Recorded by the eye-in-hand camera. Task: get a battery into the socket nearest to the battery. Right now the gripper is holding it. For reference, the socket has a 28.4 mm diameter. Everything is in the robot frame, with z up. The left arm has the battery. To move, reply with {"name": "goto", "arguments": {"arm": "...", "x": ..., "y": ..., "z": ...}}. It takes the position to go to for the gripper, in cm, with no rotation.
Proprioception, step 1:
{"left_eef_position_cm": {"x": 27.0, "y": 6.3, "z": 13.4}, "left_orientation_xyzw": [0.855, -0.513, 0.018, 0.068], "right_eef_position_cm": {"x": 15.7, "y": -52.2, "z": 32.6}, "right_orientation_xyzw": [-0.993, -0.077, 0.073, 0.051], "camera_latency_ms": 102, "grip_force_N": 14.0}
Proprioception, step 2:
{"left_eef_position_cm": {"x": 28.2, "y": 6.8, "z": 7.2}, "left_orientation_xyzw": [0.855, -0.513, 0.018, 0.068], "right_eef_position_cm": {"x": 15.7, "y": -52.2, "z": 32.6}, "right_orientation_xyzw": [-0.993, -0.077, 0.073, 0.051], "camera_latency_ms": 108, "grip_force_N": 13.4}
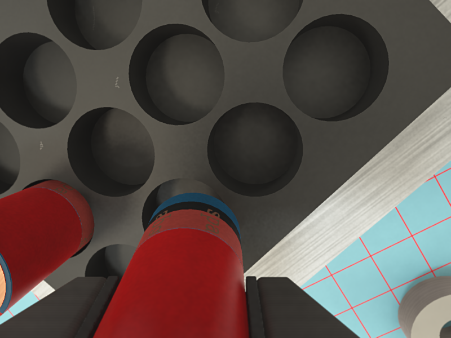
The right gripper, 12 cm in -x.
{"name": "goto", "arguments": {"arm": "right", "x": 3.7, "y": -52.2, "z": 32.6}}
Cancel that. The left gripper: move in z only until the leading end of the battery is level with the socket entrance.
{"name": "goto", "arguments": {"arm": "left", "x": 28.2, "y": 6.8, "z": 6.1}}
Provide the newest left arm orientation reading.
[0.855, -0.513, 0.018, 0.068]
